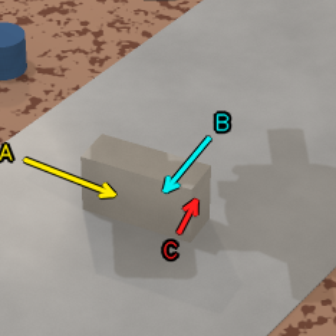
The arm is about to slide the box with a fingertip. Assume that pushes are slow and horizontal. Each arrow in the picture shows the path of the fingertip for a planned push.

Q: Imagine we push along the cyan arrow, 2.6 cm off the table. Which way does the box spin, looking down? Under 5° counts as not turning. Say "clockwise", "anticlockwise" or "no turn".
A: clockwise
